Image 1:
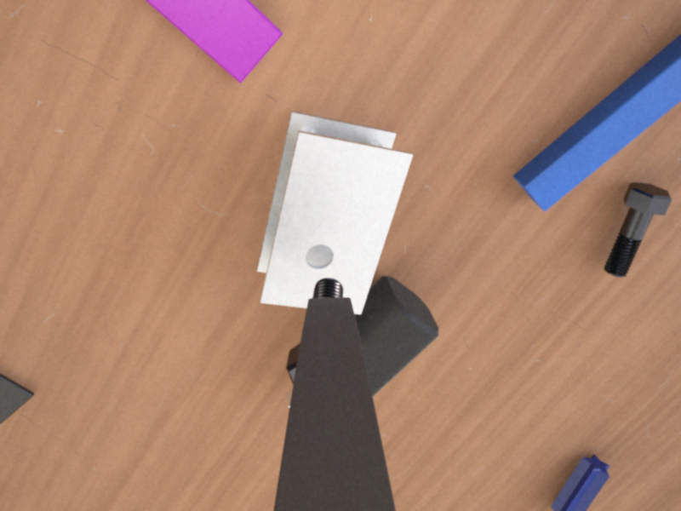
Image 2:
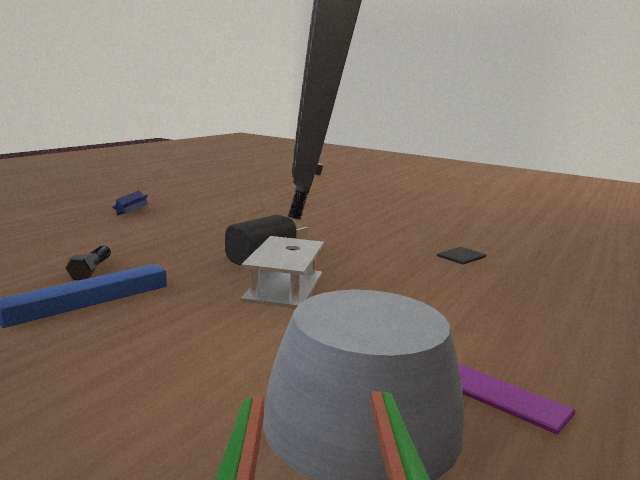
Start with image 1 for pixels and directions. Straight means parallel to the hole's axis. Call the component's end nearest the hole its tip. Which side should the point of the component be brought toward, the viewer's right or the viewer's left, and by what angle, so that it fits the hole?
The viewer's left, 15°

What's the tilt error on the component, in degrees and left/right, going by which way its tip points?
15° right

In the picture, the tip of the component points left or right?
right
